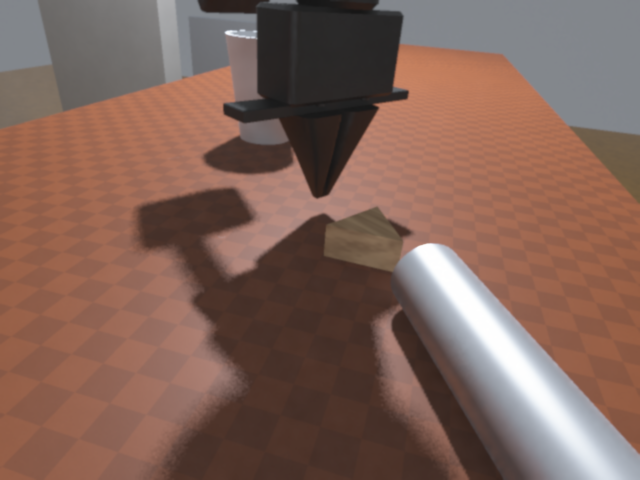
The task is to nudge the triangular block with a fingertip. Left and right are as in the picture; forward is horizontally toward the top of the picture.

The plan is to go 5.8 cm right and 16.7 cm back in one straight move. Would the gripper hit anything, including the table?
Yes.
